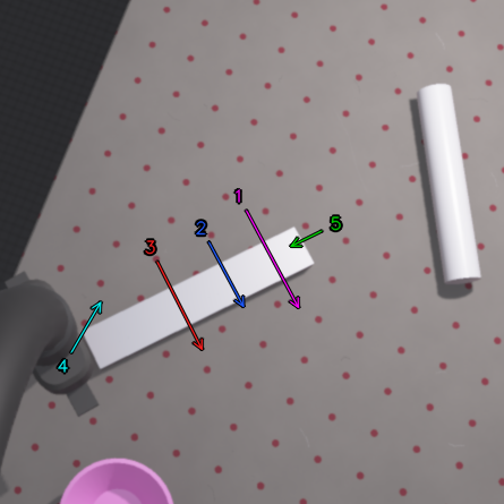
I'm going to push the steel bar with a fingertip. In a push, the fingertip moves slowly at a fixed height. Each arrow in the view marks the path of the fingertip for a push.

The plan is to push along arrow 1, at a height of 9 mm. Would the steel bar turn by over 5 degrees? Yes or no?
Yes

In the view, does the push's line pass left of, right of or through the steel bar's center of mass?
Right of it

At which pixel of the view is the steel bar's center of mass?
(198, 298)
